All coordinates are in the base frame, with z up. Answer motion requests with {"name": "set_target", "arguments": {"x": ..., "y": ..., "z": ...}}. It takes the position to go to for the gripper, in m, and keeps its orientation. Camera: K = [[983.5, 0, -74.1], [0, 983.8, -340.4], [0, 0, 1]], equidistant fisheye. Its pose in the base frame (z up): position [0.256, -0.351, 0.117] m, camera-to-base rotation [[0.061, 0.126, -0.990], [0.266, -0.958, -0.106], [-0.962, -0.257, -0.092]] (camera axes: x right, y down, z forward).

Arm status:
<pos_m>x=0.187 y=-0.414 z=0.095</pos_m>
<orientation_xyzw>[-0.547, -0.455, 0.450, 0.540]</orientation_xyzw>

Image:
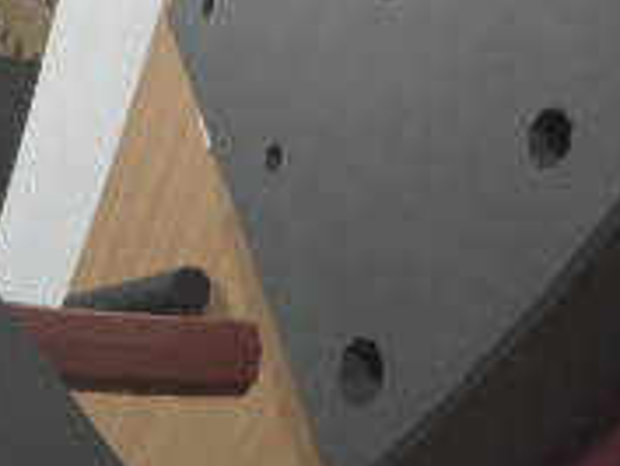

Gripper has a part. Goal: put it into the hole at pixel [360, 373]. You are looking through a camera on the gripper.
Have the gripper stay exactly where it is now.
{"name": "set_target", "arguments": {"x": 0.187, "y": -0.414, "z": 0.095}}

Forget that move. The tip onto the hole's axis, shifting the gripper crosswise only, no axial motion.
{"name": "set_target", "arguments": {"x": 0.178, "y": -0.426, "z": 0.095}}

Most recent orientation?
[-0.547, -0.455, 0.450, 0.540]
